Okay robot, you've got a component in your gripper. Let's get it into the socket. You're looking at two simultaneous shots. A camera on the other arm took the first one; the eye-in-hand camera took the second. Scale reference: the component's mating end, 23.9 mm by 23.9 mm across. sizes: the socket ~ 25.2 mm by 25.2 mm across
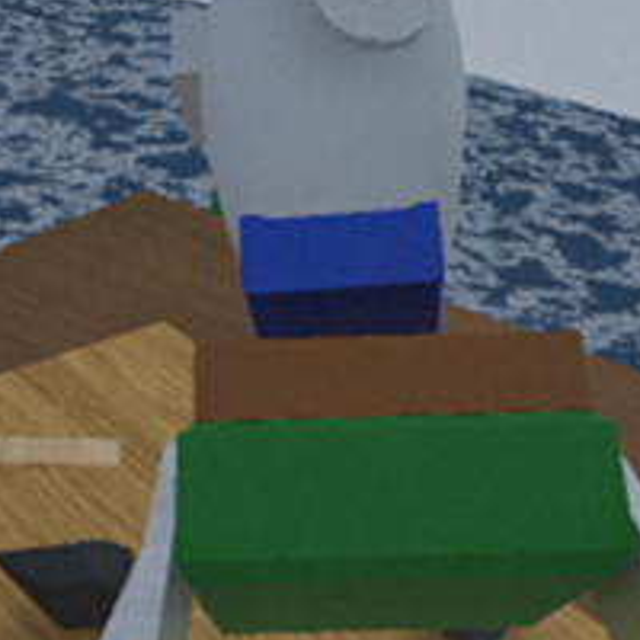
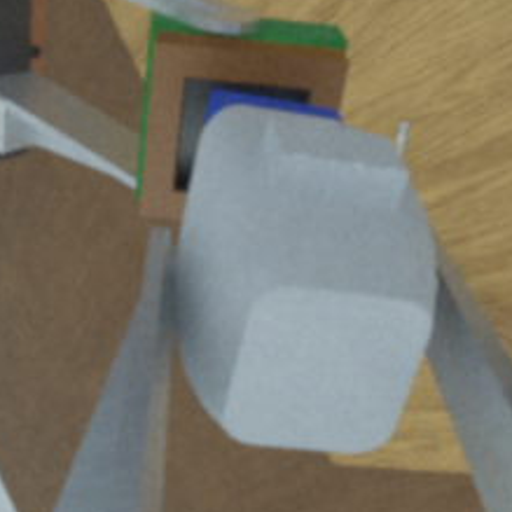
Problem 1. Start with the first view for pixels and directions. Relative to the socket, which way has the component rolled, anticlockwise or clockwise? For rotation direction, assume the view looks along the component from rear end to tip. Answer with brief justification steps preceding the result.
Across its tip, its midline runs from (257, 334) to (438, 322)
Matched to the socket, that would run from (256, 331) to (437, 325)
So it's rolled about 5° clockwise
Answer: Clockwise

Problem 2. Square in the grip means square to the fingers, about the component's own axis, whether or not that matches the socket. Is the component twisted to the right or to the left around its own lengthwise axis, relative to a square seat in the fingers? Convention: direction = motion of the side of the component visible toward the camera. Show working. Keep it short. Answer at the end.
Across its tip, its midline runs from (257, 334) to (438, 322)
Square in the fingers, that would run from (257, 325) to (434, 331)
So it's rolled about 14° to the left
Answer: Left

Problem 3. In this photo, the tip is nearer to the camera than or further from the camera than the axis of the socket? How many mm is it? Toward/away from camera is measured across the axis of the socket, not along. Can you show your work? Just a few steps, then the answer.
The first view: tip at (347, 328), socket at (374, 399)
The second view: tip at (260, 153), socket at (240, 141)
Let g be the gap along the axis, d the offset away from the first view's camera, and s the offset to the right in the first view
s ≈ -2.8 mm
In the first view it looks 9.1 mm out along the axis: 0.95 g - 0.32 d = 9.1
In the second view it looks 3.5 mm across the axis (right is positive): 0.94 d - 0.34 s = 3.5
Solving: g = 10.5 mm, d = 2.7 mm
Answer: 2.7 mm further
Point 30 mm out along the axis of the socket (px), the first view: (359, 182)
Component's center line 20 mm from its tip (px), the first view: (339, 193)
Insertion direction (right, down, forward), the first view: [0.02, 0.90, -0.43]
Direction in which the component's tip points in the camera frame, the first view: [0.02, 0.89, -0.46]
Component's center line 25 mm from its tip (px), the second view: (280, 220)
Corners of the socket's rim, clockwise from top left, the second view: (186, 79), (310, 91), (291, 200), (174, 190)
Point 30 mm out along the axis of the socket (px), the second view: (252, 215)
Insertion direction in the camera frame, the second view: [-0.04, -0.38, 0.92]
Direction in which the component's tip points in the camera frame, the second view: [-0.08, -0.39, 0.92]
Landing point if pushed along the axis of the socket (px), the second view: (256, 131)
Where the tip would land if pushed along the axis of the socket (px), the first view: (351, 407)
